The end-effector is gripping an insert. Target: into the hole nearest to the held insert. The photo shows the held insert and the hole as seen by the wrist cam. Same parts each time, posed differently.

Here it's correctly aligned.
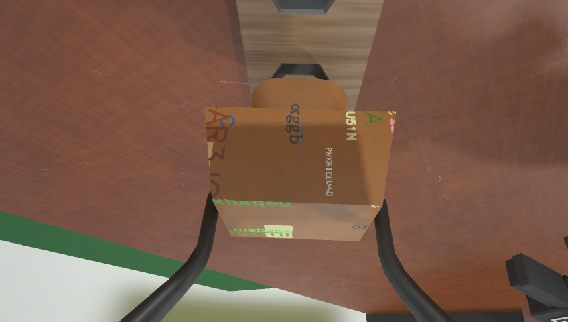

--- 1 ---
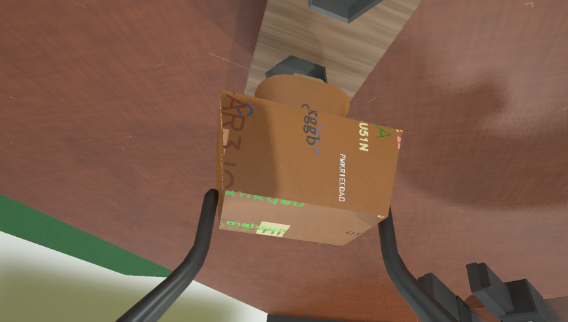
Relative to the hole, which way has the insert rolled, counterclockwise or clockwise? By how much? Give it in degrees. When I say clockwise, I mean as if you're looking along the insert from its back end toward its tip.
Counterclockwise, 3°

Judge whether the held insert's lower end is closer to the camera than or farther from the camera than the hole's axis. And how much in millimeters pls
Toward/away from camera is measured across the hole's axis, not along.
Closer, 1.6 mm

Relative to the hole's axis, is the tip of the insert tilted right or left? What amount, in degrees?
Left, 3°
